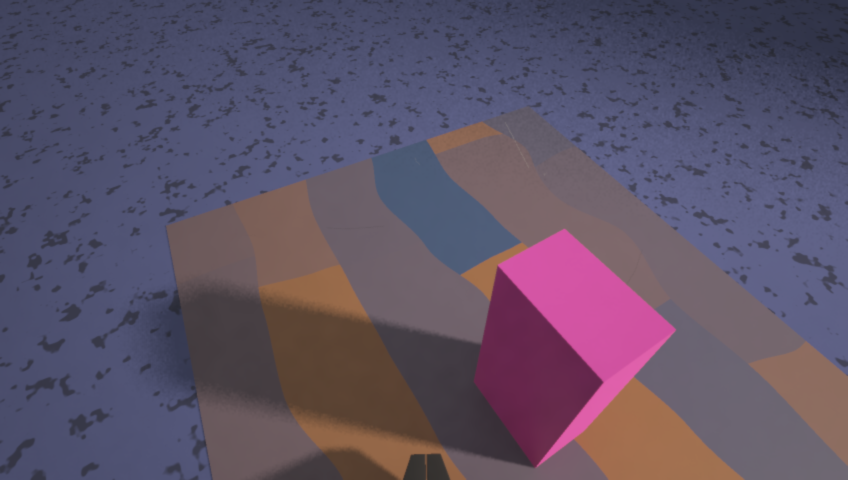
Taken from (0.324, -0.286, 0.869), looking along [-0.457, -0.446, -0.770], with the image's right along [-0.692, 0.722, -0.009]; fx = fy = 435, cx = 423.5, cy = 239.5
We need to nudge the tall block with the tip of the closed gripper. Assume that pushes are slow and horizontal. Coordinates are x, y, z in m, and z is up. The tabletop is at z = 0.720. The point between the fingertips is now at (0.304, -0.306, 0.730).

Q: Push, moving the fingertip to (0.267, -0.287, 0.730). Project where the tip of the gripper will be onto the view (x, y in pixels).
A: (553, 421)

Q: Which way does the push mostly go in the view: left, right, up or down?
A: right

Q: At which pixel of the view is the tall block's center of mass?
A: (548, 362)

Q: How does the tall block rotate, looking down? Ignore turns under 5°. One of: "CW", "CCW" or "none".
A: CCW

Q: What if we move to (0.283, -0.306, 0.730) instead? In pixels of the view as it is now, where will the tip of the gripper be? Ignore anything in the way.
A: (472, 415)
